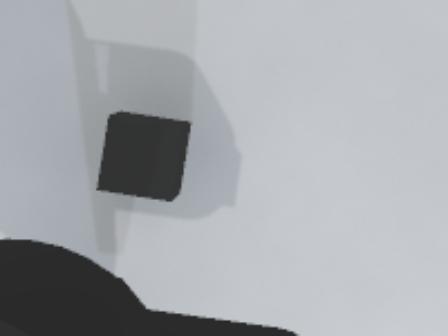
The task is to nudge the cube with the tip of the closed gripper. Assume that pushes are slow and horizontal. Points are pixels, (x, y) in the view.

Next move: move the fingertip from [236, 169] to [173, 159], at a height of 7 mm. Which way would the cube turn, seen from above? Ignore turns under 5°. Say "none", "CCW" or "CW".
none

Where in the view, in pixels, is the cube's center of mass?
[145, 155]

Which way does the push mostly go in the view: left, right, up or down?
left
